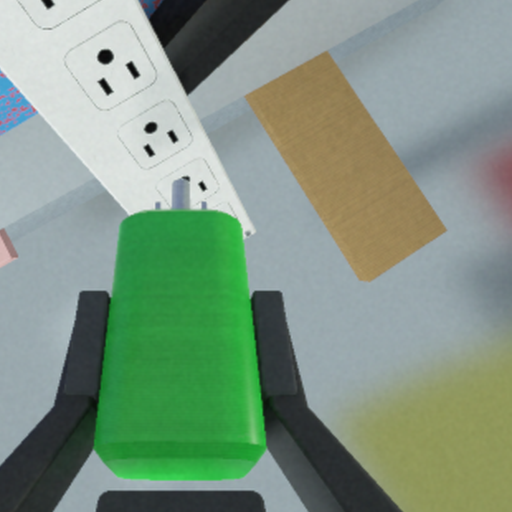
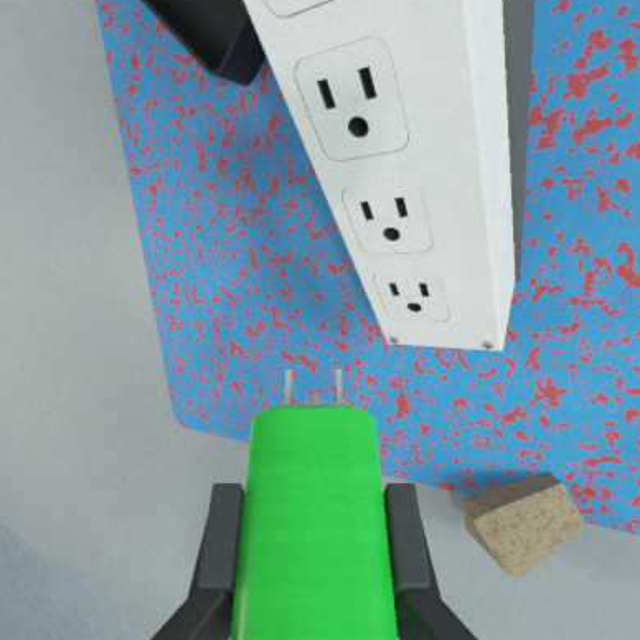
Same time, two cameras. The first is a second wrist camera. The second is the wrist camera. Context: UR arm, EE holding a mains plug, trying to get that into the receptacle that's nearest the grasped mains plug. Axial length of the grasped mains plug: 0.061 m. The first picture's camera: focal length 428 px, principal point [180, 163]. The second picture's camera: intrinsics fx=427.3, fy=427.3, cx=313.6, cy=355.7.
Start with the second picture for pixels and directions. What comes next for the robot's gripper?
Swing the mains plug's rear end 19° left and 11° away from the camera, pivoting on its leading end. Turn it 22° counterclockwise, as seen from its rear end. Move the mains plug 2 mm right and 3 mm away from the camera. Then guide it straight in.
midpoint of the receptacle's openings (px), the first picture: [113, 68]
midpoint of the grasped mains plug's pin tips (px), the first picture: [181, 196]
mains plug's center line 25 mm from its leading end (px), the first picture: [180, 281]
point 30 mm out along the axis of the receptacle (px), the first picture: [133, 109]
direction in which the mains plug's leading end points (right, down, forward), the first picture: [0.00, -0.75, 0.66]
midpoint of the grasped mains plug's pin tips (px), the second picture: [313, 386]
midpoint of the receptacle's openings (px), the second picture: [387, 221]
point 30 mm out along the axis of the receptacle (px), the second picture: [362, 283]
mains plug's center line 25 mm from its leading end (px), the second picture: [313, 474]
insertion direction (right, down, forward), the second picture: [0.35, -0.81, 0.47]
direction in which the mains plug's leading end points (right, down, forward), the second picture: [0.00, -0.79, 0.61]
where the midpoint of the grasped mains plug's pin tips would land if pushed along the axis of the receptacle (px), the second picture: [384, 213]
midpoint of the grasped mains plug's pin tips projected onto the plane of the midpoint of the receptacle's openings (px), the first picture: [118, 75]
